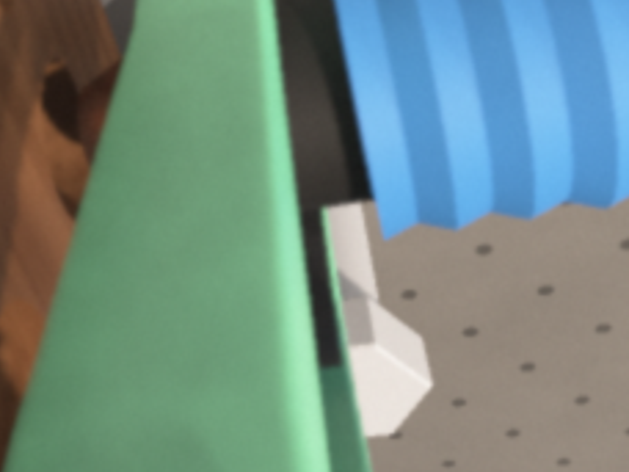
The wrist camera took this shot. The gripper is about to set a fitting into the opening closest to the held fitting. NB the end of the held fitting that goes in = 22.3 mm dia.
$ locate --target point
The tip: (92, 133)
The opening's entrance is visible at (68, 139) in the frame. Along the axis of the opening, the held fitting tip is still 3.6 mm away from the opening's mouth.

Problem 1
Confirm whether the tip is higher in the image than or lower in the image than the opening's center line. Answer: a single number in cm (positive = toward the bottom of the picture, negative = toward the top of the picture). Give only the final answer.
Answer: 0.0

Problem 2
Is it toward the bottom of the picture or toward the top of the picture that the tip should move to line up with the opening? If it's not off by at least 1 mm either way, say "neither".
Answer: neither
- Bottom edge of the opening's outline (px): (81, 222)
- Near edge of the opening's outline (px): (44, 143)
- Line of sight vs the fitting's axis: 75 degrees
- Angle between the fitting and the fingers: 90 degrees
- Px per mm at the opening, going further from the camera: 1.9
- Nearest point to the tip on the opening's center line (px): (93, 135)
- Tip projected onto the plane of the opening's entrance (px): (68, 137)
